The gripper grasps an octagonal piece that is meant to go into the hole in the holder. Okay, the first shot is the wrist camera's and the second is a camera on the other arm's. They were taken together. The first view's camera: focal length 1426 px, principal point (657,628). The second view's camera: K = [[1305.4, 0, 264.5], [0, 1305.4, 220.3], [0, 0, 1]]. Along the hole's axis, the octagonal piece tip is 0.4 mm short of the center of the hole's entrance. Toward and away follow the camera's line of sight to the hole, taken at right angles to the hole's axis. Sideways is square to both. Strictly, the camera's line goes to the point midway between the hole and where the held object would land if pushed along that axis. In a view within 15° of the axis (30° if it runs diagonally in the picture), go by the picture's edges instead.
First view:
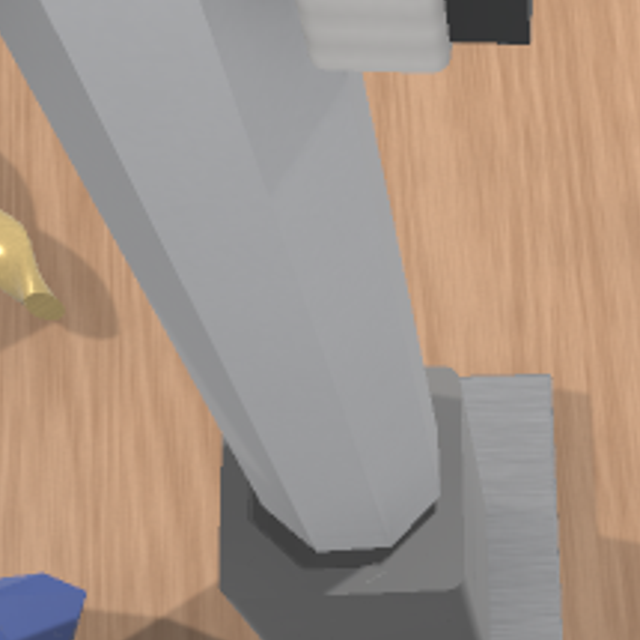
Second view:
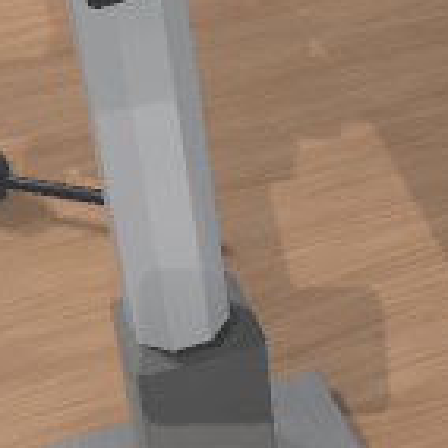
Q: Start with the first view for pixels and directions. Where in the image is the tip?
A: (351,466)
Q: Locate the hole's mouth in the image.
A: (342,479)
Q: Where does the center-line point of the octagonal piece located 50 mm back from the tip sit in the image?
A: (268,245)
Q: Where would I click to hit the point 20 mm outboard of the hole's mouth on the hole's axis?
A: (311,411)
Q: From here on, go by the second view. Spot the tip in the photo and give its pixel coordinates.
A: (178,318)
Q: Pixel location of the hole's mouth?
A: (186,320)
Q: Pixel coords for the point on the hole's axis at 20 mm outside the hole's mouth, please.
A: (175,247)
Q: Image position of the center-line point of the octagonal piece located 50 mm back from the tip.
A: (145,123)
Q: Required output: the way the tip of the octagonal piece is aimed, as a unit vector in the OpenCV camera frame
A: [0.09, 0.83, 0.55]
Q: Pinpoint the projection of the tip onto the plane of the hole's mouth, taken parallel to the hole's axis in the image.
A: (178,319)
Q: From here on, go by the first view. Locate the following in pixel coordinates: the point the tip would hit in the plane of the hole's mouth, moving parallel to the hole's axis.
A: (351,468)
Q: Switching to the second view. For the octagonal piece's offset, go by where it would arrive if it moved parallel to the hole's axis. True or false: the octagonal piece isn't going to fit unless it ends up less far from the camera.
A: True
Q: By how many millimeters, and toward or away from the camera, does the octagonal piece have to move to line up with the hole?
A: 1 mm toward the camera.
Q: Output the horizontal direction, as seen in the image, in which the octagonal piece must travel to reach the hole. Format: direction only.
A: right
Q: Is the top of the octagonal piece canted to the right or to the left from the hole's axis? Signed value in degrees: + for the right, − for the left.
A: -1
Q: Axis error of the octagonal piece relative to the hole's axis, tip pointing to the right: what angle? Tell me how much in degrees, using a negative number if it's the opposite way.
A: +1
